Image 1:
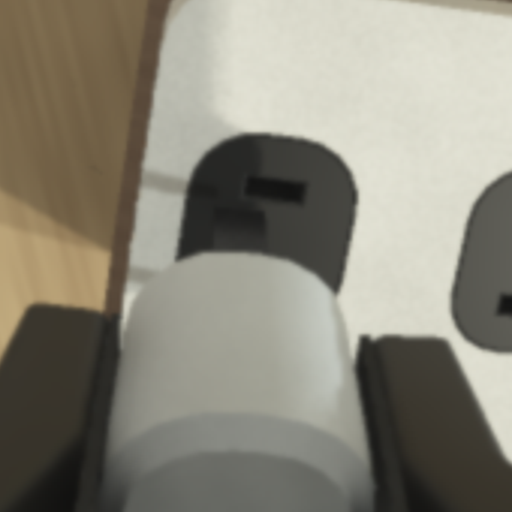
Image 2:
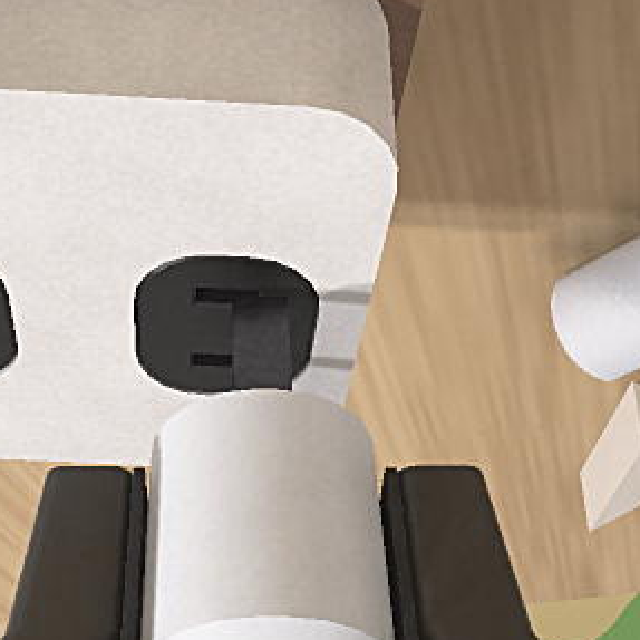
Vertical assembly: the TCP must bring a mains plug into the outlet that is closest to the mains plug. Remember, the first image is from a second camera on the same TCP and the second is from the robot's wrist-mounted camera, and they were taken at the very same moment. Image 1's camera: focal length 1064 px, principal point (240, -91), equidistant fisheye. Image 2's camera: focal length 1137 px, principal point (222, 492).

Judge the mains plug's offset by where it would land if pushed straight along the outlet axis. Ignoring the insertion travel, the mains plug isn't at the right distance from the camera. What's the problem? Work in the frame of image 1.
It's too far from the camera.
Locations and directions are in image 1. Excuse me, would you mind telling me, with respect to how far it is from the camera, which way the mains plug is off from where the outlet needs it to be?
Too far from the camera
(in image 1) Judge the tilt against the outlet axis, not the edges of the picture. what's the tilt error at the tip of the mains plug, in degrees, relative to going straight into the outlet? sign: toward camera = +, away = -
+8°
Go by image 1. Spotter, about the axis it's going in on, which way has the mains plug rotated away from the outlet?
Counterclockwise
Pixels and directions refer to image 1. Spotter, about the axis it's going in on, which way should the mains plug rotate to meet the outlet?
Clockwise
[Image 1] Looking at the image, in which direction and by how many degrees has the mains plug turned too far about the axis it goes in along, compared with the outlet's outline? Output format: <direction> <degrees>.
counterclockwise 3
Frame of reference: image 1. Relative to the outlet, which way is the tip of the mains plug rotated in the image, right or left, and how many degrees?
Right, 4 degrees
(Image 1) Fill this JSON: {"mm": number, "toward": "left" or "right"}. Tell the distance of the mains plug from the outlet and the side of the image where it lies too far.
{"mm": 5, "toward": "left"}
